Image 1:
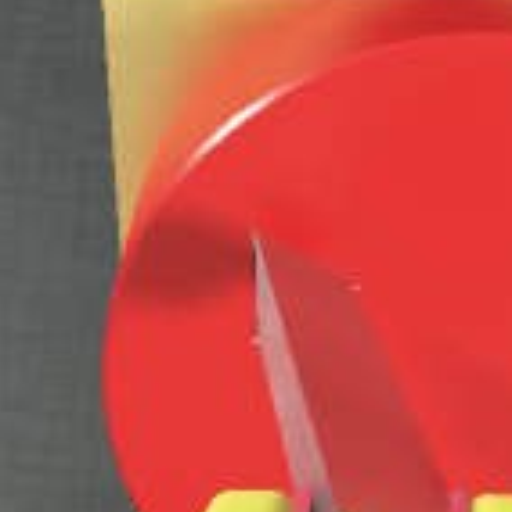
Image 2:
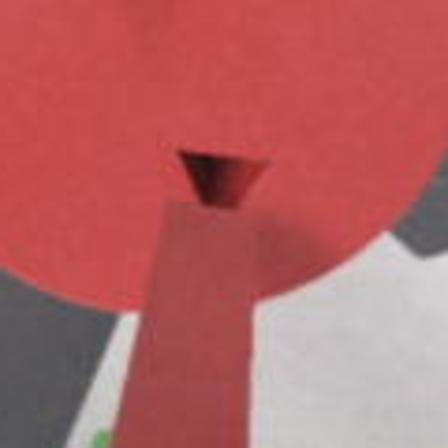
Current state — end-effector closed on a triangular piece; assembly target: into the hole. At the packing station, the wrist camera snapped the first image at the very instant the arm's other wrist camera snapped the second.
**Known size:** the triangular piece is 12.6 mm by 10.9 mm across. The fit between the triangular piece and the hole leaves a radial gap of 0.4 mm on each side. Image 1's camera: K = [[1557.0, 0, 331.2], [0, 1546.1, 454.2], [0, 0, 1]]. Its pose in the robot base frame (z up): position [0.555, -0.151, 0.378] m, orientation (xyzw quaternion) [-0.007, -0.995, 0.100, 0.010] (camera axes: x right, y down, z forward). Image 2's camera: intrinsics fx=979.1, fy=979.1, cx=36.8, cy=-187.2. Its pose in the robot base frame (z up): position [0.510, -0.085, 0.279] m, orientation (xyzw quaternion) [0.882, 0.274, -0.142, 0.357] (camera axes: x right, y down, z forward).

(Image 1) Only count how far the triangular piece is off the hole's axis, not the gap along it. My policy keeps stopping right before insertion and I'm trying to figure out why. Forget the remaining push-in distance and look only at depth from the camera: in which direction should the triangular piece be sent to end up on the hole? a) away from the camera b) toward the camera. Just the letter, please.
a
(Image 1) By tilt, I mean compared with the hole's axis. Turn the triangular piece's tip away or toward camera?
toward
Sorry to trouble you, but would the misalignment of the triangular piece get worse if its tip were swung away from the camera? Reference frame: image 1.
Yes
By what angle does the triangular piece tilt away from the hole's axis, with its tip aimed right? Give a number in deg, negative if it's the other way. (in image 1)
-5
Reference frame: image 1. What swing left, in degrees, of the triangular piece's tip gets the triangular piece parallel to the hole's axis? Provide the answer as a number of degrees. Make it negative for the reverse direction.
-5
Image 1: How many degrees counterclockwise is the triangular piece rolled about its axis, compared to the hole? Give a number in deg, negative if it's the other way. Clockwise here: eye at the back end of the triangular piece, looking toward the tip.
0
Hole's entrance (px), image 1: (288, 288)
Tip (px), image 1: (287, 281)
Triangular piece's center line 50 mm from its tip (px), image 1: (338, 433)
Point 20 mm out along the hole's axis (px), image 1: (288, 358)
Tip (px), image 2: (209, 231)
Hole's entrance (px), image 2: (221, 183)
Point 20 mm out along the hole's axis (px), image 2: (236, 246)
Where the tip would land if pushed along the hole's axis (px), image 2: (204, 205)
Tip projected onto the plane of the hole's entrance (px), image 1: (287, 255)
